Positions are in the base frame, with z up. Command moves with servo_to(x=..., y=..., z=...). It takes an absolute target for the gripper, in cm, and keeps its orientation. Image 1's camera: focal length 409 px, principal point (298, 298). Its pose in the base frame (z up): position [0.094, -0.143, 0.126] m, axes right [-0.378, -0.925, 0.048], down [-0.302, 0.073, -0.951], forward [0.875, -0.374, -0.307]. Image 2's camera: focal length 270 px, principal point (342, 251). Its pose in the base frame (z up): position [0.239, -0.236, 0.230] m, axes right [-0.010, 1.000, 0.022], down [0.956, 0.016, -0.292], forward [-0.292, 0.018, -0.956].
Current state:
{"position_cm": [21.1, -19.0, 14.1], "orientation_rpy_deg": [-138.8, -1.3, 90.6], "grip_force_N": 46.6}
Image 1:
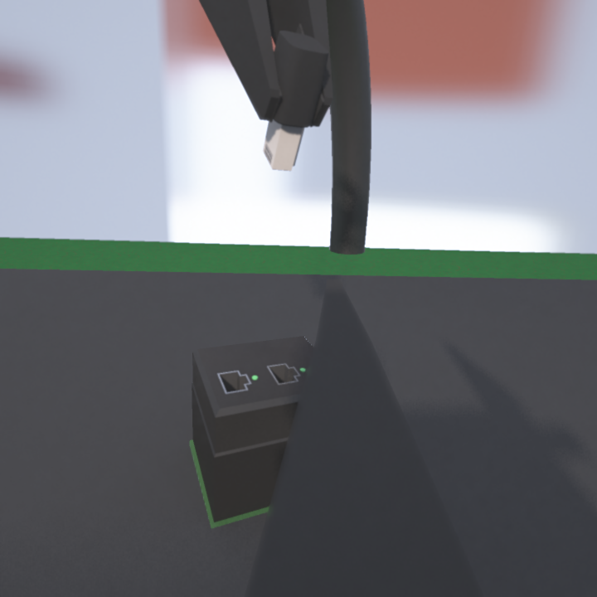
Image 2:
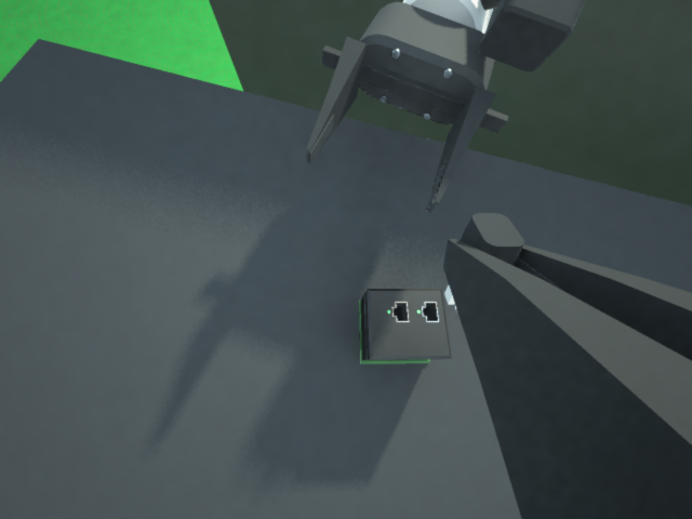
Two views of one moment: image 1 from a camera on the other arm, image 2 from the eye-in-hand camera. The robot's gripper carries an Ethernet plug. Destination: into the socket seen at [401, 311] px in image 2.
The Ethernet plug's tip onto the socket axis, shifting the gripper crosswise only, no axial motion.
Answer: servo_to(x=20.4, y=-19.5, z=14.0)
